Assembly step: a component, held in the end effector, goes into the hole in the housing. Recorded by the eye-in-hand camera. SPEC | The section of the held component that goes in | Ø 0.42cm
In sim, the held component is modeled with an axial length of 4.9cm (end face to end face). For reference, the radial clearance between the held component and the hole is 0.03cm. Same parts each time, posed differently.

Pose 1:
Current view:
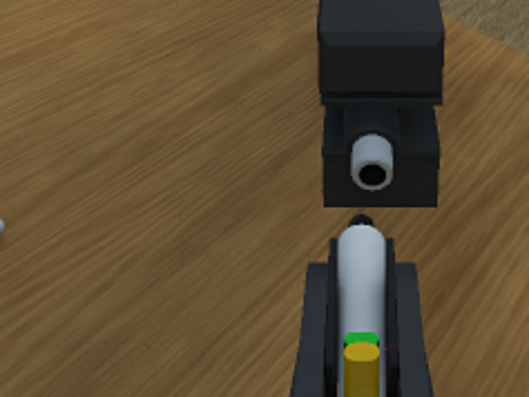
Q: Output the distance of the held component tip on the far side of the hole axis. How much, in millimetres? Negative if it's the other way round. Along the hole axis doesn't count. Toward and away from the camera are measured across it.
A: -0.1
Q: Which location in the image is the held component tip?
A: (361, 225)
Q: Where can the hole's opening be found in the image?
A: (372, 175)
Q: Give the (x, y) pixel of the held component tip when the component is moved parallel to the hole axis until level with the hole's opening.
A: (361, 174)
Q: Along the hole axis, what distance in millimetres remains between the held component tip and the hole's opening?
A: 11.2 mm

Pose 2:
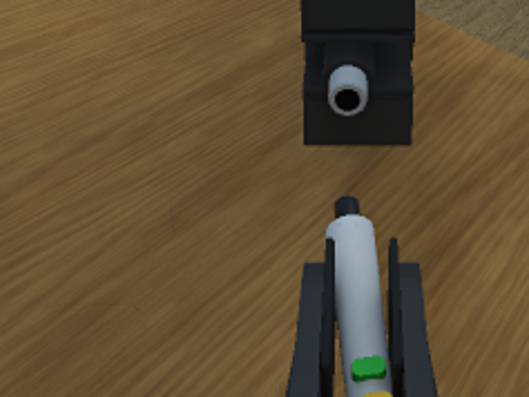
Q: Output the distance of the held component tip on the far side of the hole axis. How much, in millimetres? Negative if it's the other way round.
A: 3.9
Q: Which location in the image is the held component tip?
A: (346, 204)
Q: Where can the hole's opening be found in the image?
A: (347, 100)
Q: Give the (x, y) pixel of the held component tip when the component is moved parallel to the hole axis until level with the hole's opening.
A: (348, 117)
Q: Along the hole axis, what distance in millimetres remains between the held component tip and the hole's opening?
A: 22.8 mm

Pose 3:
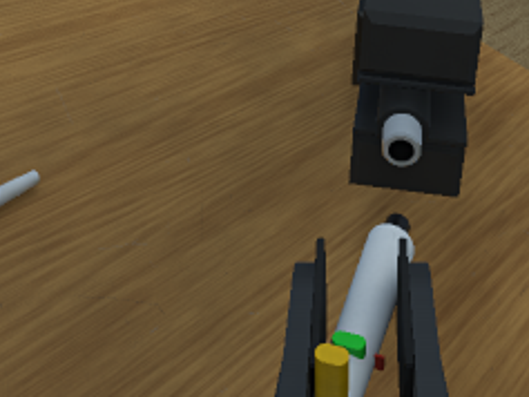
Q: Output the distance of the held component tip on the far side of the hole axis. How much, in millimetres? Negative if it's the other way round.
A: 0.2
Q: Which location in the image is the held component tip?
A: (398, 224)
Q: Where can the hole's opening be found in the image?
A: (401, 150)
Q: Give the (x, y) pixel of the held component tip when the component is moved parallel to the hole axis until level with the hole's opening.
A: (402, 152)
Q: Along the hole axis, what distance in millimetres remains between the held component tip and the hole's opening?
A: 17.6 mm

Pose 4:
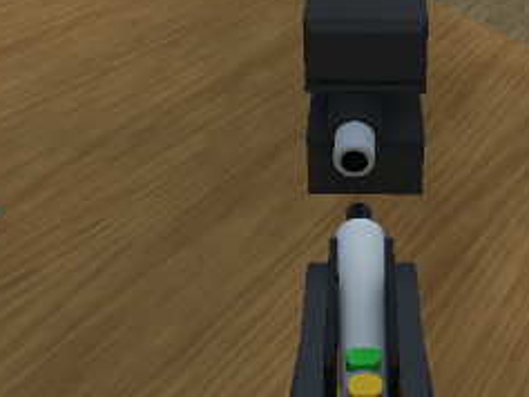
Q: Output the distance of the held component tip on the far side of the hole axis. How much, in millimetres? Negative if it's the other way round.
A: -0.2
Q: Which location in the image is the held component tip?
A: (359, 212)
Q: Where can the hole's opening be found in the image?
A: (354, 161)
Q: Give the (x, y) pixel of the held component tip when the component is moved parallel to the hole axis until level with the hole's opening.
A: (359, 160)
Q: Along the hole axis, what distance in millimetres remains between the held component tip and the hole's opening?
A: 11.5 mm

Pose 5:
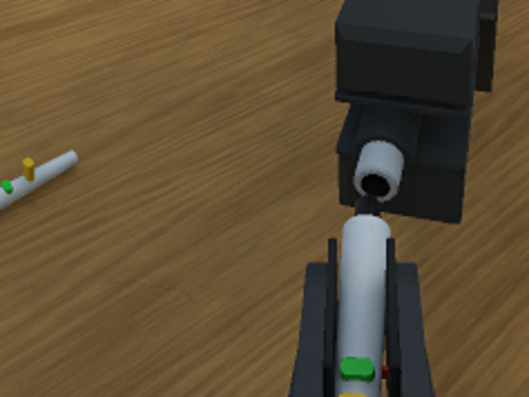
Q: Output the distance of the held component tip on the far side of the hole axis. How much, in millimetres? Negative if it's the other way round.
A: 2.4
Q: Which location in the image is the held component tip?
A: (368, 204)
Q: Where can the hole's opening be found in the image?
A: (375, 185)
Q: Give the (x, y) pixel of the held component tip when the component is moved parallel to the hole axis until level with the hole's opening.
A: (370, 195)
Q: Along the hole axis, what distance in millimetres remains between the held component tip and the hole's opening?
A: 1.7 mm

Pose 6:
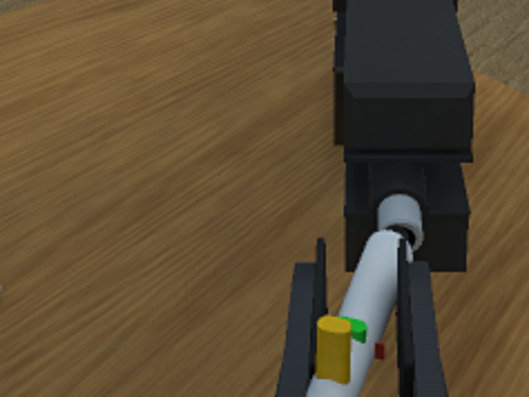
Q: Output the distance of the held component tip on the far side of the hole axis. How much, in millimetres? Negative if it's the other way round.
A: -3.1
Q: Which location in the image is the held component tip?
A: (396, 236)
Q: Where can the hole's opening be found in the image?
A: (400, 239)
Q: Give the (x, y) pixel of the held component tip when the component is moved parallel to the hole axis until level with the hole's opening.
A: (395, 223)
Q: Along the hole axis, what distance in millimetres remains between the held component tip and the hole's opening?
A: 2.7 mm

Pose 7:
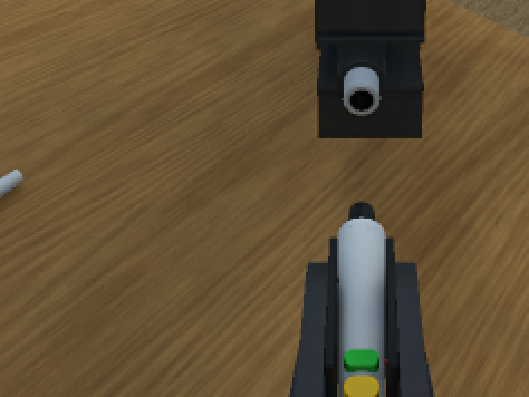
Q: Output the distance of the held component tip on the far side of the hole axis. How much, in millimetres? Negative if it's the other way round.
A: 0.0
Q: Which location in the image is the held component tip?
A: (361, 211)
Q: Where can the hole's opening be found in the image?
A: (361, 100)
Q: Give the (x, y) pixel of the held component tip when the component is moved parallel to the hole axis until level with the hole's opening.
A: (361, 100)
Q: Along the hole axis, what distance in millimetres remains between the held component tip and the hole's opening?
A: 28.3 mm

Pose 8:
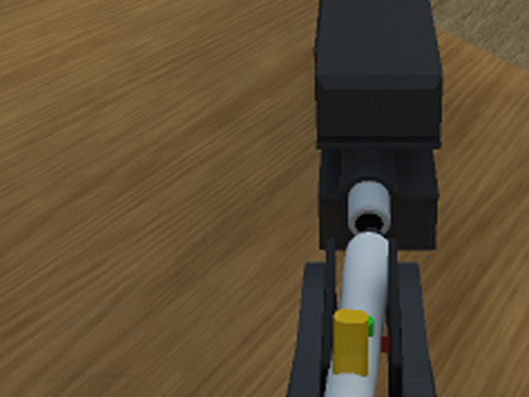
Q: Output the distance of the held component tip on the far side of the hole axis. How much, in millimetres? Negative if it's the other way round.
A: -4.0
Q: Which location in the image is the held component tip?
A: (372, 239)
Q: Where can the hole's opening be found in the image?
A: (369, 224)
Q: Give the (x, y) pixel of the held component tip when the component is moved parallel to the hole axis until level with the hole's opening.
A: (371, 205)
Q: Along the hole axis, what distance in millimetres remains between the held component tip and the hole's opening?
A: 7.2 mm
